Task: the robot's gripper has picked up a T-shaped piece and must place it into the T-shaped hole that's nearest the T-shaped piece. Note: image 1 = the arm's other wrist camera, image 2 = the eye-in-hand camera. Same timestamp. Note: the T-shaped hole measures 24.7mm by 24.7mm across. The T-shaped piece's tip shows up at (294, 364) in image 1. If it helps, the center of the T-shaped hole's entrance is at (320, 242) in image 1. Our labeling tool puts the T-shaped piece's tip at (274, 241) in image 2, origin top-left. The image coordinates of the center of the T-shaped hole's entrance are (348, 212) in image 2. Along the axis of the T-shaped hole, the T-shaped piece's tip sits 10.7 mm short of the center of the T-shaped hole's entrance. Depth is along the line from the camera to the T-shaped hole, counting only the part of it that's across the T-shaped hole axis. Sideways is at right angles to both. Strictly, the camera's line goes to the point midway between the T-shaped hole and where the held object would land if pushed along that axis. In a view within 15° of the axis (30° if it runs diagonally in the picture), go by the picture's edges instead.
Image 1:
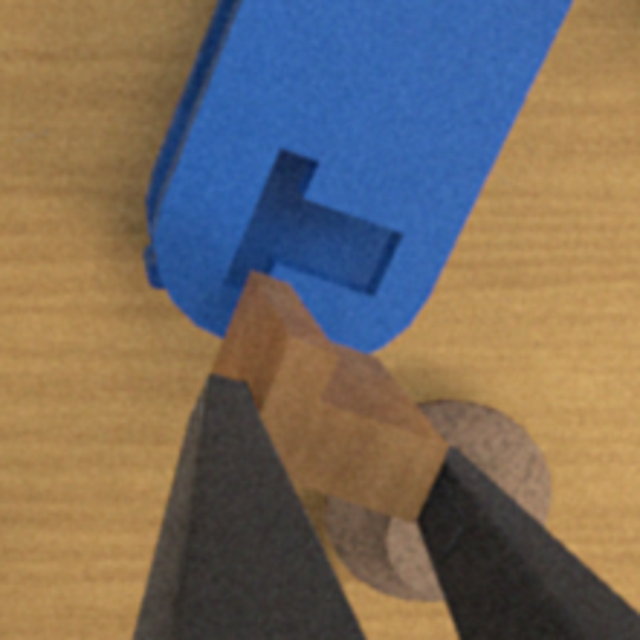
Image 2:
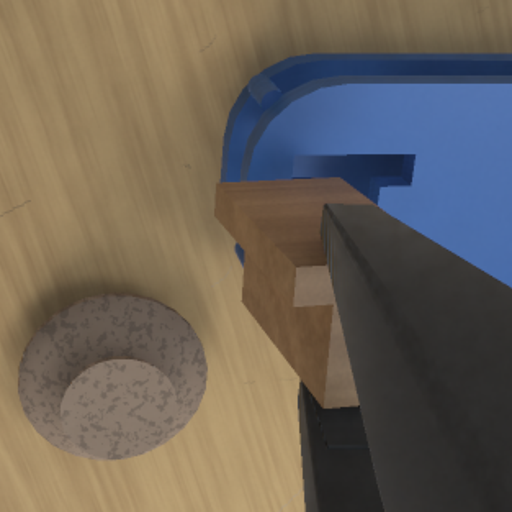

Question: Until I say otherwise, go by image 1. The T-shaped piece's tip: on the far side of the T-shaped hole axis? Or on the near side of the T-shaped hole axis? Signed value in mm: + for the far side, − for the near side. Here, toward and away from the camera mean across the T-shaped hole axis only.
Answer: +12.3
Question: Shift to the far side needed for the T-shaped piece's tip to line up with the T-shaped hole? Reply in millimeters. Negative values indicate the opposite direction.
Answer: -12.3
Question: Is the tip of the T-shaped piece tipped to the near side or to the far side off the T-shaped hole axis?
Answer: Far side
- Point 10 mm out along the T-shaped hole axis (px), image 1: (333, 261)
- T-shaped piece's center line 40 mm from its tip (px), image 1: (343, 454)
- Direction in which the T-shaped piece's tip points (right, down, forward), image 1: [0.02, -0.23, 0.97]
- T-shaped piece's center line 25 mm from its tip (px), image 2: (326, 295)
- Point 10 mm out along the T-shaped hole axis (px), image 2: (364, 233)
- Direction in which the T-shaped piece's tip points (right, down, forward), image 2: [-0.21, -0.31, 0.93]
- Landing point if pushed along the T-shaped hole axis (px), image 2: (260, 218)
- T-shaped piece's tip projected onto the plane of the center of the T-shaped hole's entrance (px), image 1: (282, 339)
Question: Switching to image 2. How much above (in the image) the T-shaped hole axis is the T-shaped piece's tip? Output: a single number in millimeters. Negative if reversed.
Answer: -0.4
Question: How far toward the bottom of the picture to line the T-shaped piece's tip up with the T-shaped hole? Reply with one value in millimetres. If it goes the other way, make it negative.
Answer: -0.4
